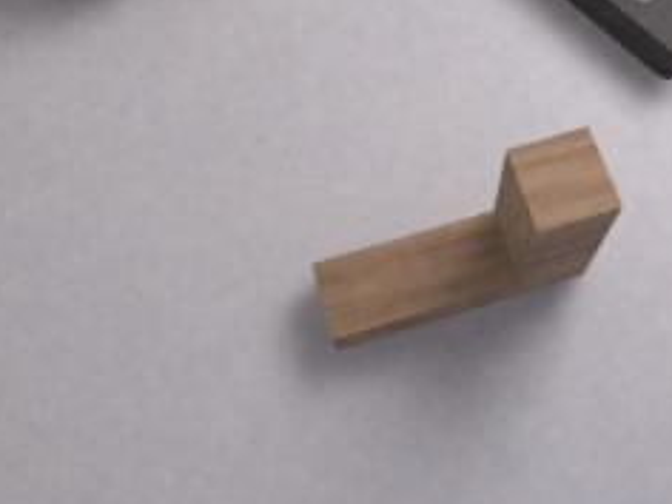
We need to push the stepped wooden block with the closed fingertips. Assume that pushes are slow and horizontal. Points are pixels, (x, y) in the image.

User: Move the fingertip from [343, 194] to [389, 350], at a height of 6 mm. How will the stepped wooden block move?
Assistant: It slides, and turns counterclockwise by about 40° (seen from above).
